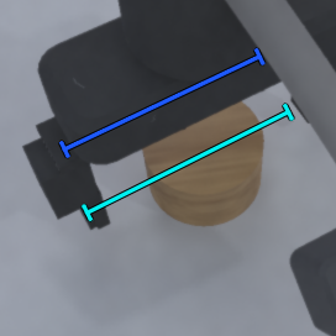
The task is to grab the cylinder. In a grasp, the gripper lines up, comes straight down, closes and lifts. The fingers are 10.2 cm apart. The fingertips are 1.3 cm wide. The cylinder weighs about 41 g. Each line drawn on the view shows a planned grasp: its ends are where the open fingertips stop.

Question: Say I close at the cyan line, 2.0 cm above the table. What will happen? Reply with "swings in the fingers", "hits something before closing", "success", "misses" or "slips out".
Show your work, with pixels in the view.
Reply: Open fingertips: (87, 212) and (288, 112)
Way in: clear.
The fingers overlap it by 1.1 cm from their tips.
Width at the pads: 5.2 cm
Once gripped, the pads press on it head-on.
Weight: about 41 g
Center of mass: (203, 158), 0.0 cm horizontally from the middle of where it's gripped
The pads can hold that.
Answer: success
